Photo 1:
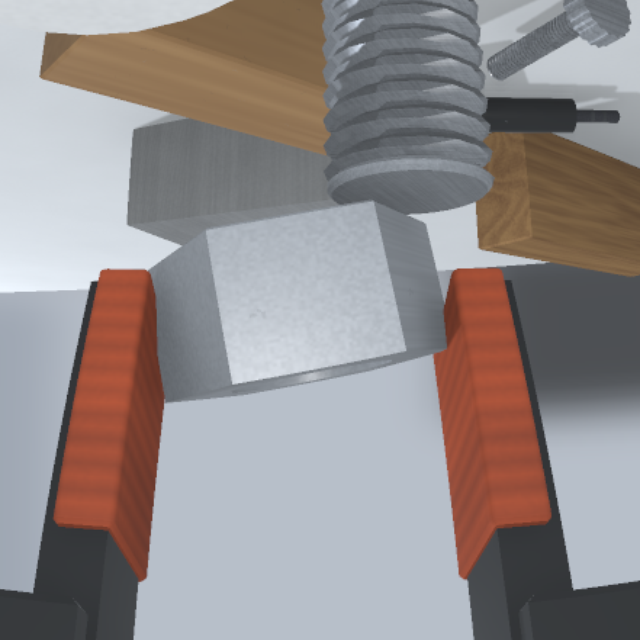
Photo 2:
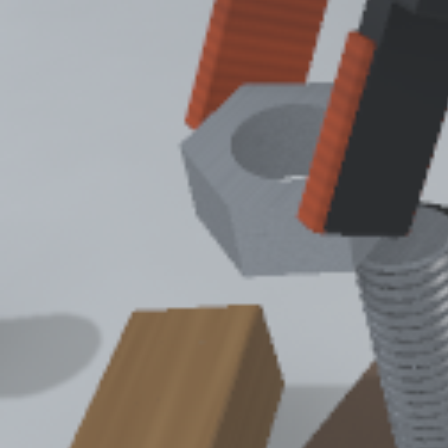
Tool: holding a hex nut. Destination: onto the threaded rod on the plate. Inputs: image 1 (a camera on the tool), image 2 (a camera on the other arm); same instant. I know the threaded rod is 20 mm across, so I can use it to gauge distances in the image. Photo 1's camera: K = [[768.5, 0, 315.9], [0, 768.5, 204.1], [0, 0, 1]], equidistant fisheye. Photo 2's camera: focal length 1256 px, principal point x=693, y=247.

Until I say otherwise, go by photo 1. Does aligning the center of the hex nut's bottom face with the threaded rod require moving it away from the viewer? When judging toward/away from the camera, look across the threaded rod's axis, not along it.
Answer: No

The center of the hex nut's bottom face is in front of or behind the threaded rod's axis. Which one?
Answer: Behind

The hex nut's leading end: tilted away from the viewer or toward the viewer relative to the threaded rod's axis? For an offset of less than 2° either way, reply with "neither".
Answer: neither

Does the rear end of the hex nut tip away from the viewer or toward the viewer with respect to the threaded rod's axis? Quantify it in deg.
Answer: 1° away

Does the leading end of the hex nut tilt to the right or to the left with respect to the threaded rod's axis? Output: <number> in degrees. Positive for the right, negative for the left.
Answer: -11
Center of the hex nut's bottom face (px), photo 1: x=286, y=246
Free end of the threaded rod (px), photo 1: x=409, y=194
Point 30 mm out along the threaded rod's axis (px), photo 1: x=417, y=458
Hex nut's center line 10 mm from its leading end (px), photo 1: x=301, y=322
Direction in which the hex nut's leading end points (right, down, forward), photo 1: [-0.19, -0.95, 0.26]
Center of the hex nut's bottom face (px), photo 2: x=303, y=212
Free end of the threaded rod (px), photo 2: x=402, y=234
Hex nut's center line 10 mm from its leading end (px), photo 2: x=296, y=171
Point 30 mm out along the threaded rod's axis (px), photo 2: x=373, y=90
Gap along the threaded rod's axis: 3.5 mm
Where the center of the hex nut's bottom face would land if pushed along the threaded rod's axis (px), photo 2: x=307, y=227
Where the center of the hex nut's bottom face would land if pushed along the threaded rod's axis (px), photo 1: x=286, y=219
